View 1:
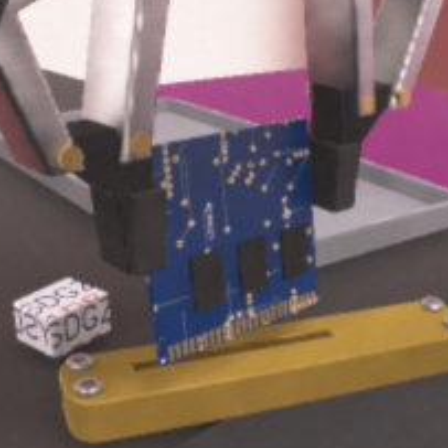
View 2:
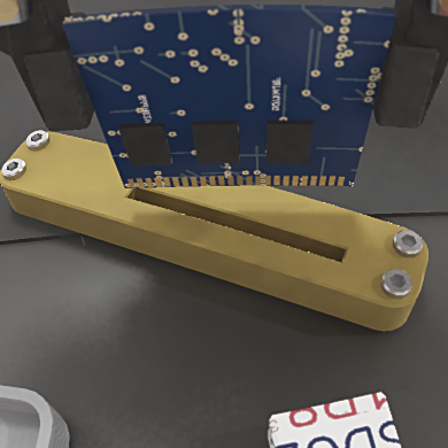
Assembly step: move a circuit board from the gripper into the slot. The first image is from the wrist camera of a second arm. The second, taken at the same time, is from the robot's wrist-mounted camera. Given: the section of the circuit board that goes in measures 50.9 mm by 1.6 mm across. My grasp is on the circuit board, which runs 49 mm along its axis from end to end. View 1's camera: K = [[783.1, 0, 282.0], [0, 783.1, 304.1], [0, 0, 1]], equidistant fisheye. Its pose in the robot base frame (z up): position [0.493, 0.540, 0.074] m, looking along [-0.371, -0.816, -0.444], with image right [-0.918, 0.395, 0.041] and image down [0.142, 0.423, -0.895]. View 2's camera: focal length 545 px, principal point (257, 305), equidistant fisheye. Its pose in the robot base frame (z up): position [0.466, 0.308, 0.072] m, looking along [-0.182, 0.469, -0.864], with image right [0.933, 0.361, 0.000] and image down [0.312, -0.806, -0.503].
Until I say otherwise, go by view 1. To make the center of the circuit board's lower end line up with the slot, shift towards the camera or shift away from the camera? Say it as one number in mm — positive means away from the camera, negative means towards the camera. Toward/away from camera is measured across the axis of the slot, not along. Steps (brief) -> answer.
View 1: leading end at (244, 332), slot at (236, 348)
View 2: leading end at (237, 183), slot at (231, 220)
Let g be the gap along the axis, d the offset away from view 1's camera, and s the offset to the right in view 1
s ≈ 2.0 mm
In view 1 it looks 4.0 mm out along the axis: 0.87 g + 0.5 d = 4.0
In view 2 it looks 8.1 mm out along the axis: 0.63 g - 0.53 d + 0.56 s = 8.1
Solving: g = 7.2 mm, d = -4.6 mm
=> 4.6

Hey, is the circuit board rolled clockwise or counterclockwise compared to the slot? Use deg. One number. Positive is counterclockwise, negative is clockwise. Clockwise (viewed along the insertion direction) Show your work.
Across its leading end, its midline runs from (162, 365) to (314, 303)
Matched to the slot, that would run from (145, 353) to (335, 312)
So it's rolled about 21° counterclockwise
=> 21

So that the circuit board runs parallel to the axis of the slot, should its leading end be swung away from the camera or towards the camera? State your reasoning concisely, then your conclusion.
Leading end at (244, 332)
30 mm back along its center line: (233, 211)
If it were straight, that would be at (247, 216)
The difference has a component of 5.6 px away from the camera
At about 1.48 px/mm, that's 5.6 / 1.48 = 3.8 mm
Its top leans asin(3.8 / 30) = 7° that way, so its leading end points towards the camera
=> away

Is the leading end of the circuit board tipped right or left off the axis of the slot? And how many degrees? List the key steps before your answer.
Leading end at (244, 332)
30 mm back along its center line: (233, 211)
If it were straight, that would be at (247, 216)
The difference has a component of 13.7 px left
At about 4.35 px/mm, that's 13.7 / 4.35 = 3.1 mm
Its top leans asin(3.1 / 30) = 6° that way, so its leading end points right
=> right, 6 deg

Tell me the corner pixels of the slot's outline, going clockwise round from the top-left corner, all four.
(132, 361), (326, 329), (333, 335), (135, 369)

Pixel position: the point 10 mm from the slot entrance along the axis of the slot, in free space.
(236, 313)

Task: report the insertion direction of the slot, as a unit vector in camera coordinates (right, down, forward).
[-0.04, 0.89, 0.44]

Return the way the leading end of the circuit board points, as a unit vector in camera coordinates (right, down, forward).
[0.07, 0.94, 0.33]

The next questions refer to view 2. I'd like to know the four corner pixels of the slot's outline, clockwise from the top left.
(134, 185), (346, 248), (341, 261), (126, 196)

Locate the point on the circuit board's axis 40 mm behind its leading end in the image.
(228, 49)

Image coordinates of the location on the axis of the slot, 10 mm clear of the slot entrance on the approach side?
(229, 190)

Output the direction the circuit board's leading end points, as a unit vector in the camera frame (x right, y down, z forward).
[0.01, 0.35, 0.94]

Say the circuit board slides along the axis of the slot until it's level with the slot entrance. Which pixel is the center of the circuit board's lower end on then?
(238, 204)

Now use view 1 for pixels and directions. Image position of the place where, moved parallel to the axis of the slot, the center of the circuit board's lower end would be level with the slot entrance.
(243, 357)

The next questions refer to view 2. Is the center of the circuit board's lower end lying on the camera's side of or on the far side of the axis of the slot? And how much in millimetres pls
far side, 4.6 mm

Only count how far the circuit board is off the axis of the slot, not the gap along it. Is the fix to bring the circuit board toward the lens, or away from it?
Toward the lens, 4.6 mm.

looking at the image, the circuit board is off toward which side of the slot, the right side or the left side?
the right side

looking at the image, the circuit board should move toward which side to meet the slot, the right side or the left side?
the left side
